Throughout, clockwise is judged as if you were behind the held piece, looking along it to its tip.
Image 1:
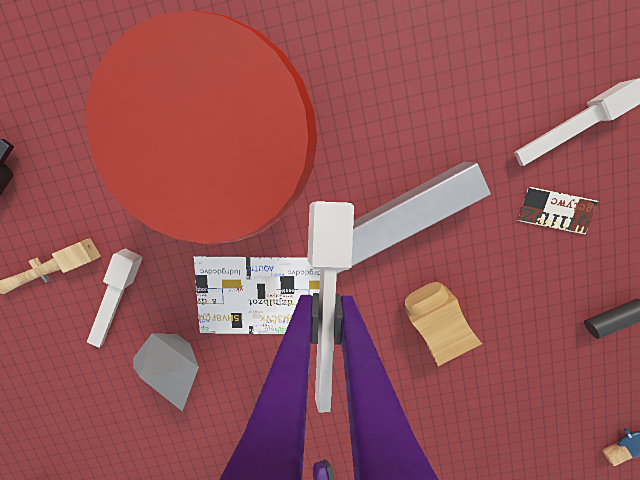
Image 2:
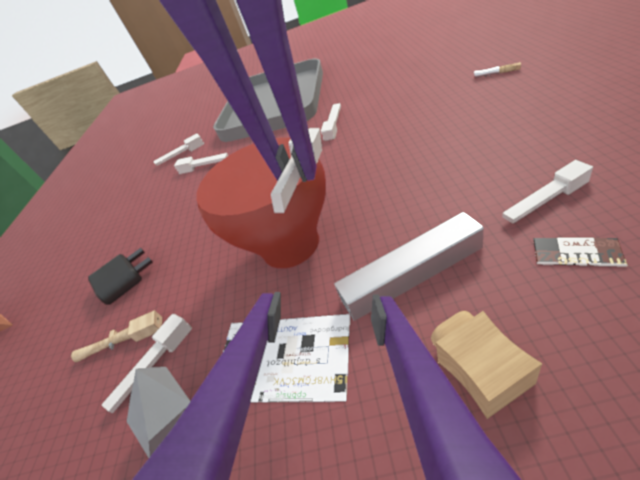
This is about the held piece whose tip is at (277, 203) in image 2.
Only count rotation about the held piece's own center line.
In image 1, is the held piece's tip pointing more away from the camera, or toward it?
away

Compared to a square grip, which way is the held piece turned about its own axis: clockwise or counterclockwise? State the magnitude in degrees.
counterclockwise, 9.2°

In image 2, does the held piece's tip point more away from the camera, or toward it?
toward
